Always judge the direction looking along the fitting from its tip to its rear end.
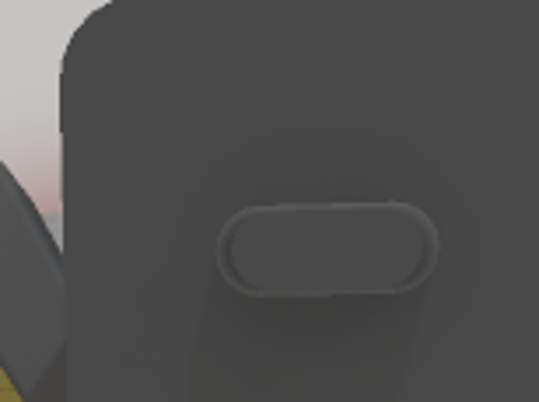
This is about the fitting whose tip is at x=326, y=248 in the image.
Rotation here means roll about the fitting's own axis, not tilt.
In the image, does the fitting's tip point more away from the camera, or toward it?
Toward

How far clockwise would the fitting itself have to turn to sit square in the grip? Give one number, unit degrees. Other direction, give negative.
-30
